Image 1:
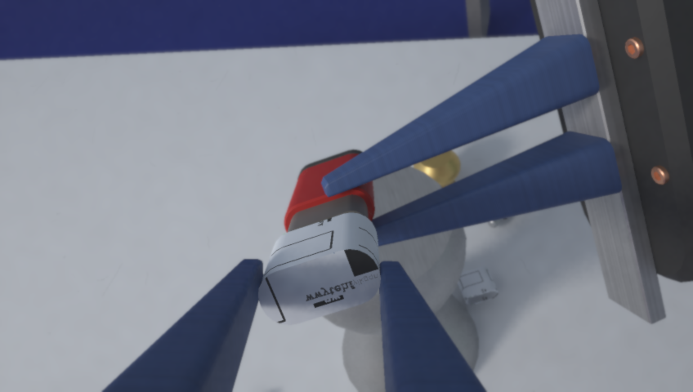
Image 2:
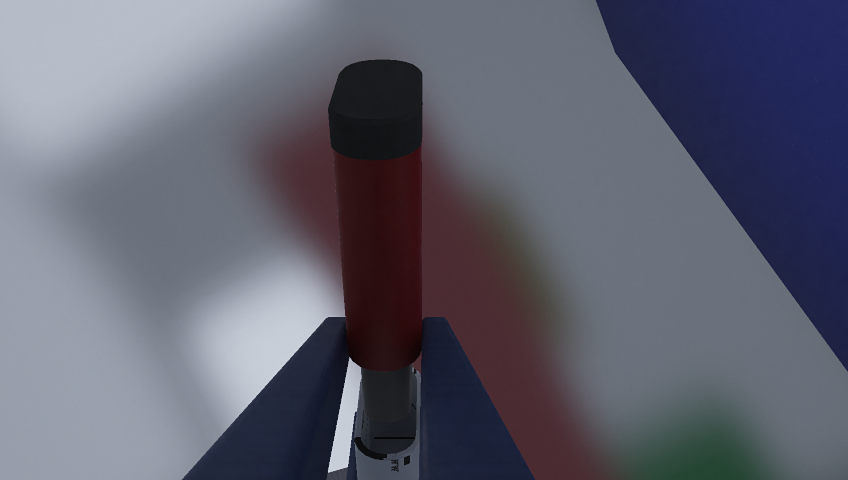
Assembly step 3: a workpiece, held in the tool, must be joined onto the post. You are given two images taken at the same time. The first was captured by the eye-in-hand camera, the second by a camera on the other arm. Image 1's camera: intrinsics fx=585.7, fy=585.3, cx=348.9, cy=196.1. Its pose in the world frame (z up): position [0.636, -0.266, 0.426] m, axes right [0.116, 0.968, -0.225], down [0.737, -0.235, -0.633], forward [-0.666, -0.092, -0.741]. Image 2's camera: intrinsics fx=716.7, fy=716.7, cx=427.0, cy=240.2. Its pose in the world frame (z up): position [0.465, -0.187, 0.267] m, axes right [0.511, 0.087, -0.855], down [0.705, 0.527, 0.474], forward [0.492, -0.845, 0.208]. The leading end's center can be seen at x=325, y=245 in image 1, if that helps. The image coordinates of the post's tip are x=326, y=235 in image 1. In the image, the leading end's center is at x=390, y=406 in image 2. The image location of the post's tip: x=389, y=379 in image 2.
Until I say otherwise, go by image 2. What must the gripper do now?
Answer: It's lined up and straight, so guide it straight on.
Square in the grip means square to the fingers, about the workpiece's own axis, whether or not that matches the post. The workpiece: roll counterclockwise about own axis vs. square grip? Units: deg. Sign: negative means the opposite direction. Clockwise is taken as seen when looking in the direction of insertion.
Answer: 20
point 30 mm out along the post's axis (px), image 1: x=318, y=290
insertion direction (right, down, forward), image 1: [0.02, -0.31, 0.95]
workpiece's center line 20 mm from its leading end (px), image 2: x=392, y=477
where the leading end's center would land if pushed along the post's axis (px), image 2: x=389, y=379
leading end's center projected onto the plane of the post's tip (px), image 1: x=326, y=235
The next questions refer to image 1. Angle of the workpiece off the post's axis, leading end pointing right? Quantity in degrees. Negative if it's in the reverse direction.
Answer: 0
